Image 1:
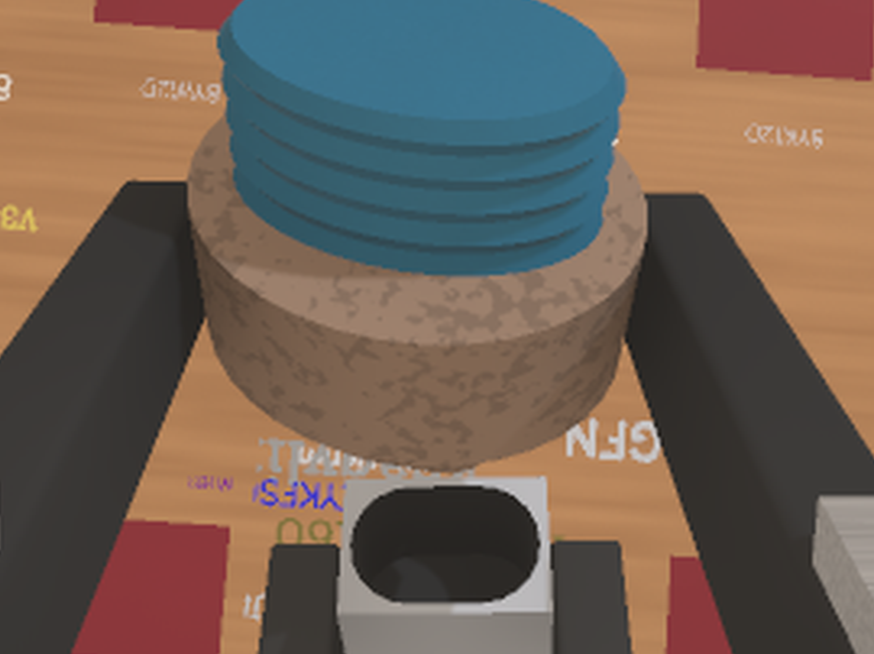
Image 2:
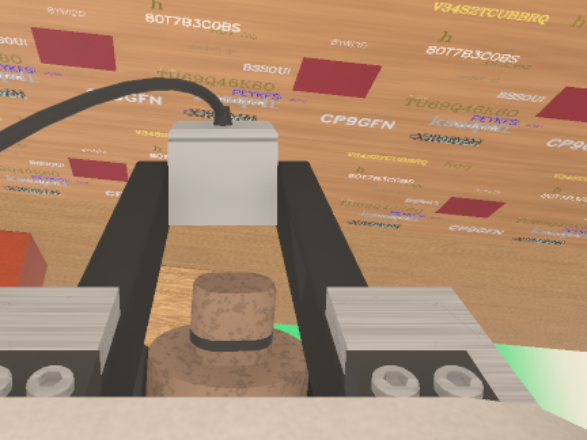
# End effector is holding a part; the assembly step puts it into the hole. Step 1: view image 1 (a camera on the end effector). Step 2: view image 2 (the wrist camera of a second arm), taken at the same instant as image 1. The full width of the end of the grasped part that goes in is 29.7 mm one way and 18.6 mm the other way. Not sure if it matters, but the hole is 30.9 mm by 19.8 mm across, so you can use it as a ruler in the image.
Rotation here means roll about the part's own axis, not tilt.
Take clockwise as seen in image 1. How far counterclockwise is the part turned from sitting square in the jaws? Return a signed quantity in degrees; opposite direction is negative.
-10
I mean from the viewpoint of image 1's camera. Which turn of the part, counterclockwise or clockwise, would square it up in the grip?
counterclockwise
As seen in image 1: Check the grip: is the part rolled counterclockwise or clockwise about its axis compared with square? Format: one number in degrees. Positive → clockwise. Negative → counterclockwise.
+10
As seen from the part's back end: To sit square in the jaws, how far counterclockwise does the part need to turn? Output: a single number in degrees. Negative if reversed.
+10
